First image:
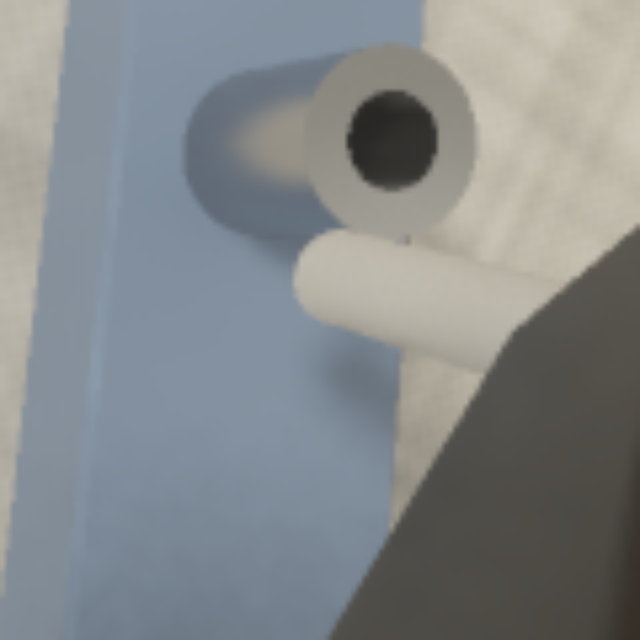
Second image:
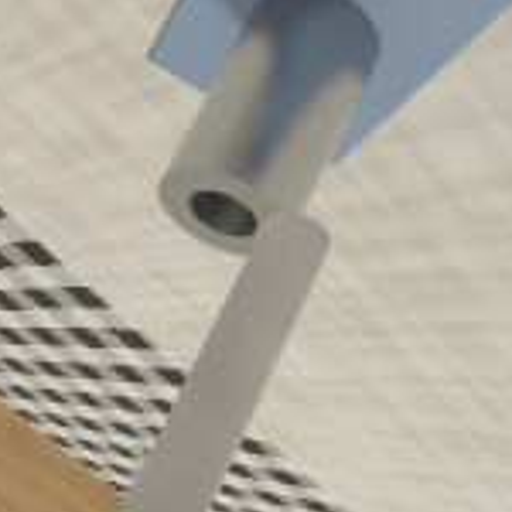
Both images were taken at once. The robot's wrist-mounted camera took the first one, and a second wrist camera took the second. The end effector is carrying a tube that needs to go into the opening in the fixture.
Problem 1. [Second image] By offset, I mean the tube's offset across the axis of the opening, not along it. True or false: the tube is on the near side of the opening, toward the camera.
True
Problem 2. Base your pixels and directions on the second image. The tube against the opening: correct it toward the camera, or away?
away
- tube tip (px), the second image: (297, 235)
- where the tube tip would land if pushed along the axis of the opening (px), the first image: (314, 274)
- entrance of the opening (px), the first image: (393, 140)
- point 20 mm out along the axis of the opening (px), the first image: (514, 130)
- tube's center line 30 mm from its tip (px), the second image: (182, 473)
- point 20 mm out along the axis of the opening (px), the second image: (150, 355)
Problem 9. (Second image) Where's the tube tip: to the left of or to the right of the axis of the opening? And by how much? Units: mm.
right, 8 mm
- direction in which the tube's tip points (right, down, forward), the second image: [0.46, -0.80, 0.38]
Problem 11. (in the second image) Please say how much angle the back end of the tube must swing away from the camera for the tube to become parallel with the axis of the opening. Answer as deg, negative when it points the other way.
6
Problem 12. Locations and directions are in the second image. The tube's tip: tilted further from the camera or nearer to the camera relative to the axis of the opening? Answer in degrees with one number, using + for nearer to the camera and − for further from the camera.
-6
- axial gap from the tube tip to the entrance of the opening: 4 mm
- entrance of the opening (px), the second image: (222, 214)
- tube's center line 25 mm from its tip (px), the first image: (499, 322)
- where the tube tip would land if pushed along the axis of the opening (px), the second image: (313, 203)
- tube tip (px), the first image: (336, 275)
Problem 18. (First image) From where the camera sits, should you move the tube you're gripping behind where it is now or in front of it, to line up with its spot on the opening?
Behind
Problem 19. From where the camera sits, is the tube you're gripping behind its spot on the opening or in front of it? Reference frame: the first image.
In front
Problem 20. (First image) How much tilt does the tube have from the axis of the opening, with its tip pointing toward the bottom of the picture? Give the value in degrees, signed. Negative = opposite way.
-6
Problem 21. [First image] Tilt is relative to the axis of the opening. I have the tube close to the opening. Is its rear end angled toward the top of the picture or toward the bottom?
Bottom
